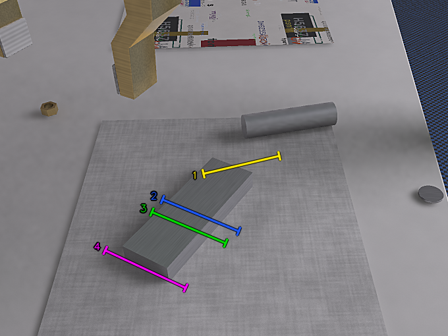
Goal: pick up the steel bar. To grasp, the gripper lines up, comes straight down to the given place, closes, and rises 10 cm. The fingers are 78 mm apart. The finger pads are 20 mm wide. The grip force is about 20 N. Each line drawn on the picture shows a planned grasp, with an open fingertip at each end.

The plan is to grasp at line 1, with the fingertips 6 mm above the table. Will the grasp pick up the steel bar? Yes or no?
No
